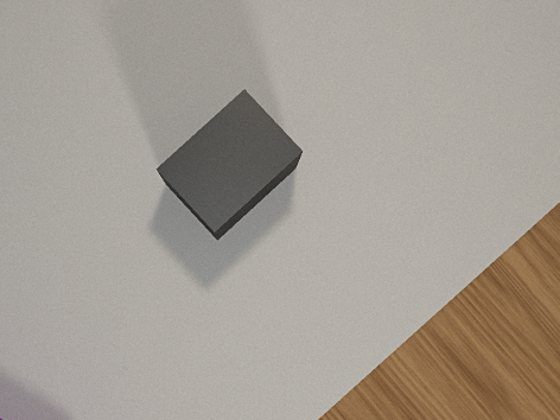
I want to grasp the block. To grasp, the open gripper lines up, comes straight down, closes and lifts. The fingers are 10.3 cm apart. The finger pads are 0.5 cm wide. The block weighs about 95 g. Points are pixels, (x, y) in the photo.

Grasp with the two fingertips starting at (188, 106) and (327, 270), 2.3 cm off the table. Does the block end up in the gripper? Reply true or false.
true
